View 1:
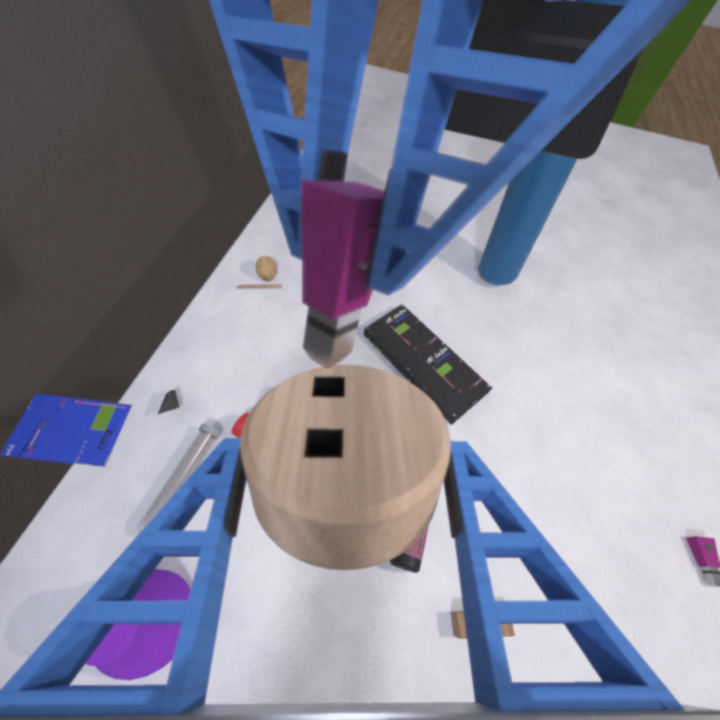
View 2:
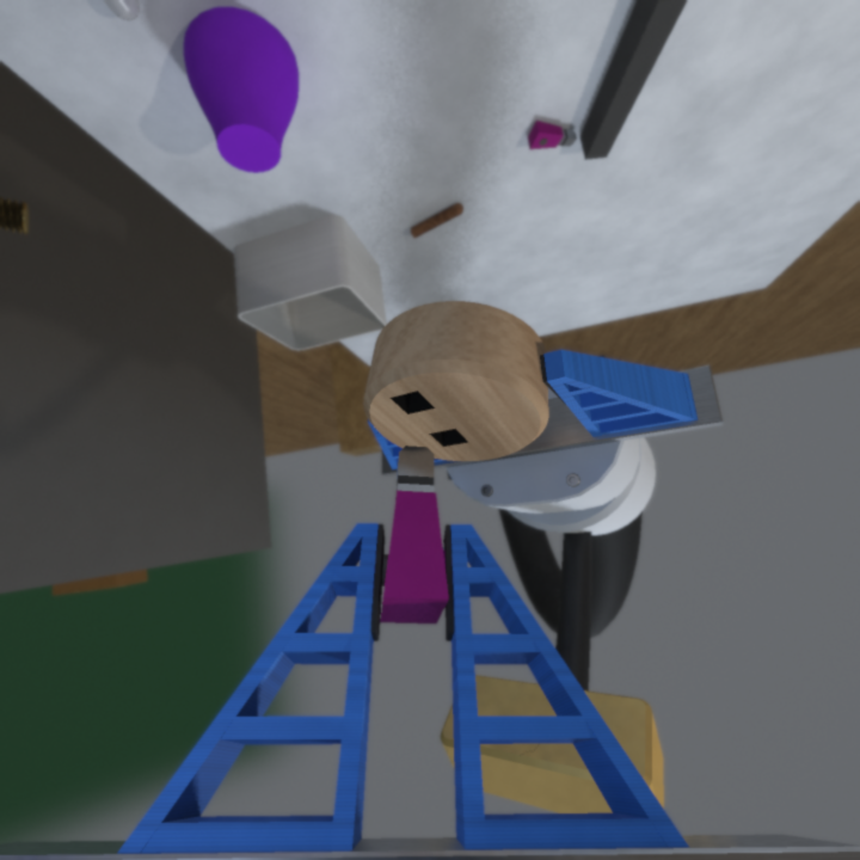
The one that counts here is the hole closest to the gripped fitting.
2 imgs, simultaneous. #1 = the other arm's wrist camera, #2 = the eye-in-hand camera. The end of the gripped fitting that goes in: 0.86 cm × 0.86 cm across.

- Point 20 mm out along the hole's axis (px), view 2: (402, 472)
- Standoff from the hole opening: 12.3 mm
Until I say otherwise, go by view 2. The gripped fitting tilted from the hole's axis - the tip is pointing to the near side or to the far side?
Far side
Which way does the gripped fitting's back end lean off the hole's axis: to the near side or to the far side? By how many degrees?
Near side, 9 degrees
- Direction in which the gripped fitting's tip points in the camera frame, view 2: [0.00, -0.79, 0.61]
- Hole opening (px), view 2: (412, 403)
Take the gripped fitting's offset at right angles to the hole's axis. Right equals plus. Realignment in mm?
-2.4 mm
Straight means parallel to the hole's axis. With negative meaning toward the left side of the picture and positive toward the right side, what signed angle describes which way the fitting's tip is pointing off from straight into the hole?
-5°
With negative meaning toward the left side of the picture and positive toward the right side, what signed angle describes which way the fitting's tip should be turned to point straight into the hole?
+5°
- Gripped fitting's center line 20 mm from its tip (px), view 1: (339, 284)
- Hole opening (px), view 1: (328, 386)
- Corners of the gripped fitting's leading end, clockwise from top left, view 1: (310, 359), (324, 351), (341, 361), (327, 369)
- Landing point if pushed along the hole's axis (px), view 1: (326, 397)
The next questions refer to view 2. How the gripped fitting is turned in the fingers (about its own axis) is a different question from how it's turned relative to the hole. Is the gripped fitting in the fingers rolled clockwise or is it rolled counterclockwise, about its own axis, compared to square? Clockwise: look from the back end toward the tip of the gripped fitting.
Clockwise
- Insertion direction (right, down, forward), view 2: [0.10, -0.87, 0.49]
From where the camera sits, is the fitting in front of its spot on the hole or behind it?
behind
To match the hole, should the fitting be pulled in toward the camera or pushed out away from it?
Pulled in
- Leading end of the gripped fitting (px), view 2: (415, 452)
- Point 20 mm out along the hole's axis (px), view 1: (327, 323)
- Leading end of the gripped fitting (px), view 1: (325, 360)
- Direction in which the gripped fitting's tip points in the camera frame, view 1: [-0.20, 0.83, 0.52]
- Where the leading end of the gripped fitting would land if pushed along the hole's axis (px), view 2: (420, 412)
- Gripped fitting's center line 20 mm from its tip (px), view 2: (413, 523)
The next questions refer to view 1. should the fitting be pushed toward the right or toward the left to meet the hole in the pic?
toward the right
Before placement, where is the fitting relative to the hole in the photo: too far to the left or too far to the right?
It's too far to the left.
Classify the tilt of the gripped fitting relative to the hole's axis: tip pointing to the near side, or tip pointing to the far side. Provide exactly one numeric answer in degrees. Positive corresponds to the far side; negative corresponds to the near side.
-3
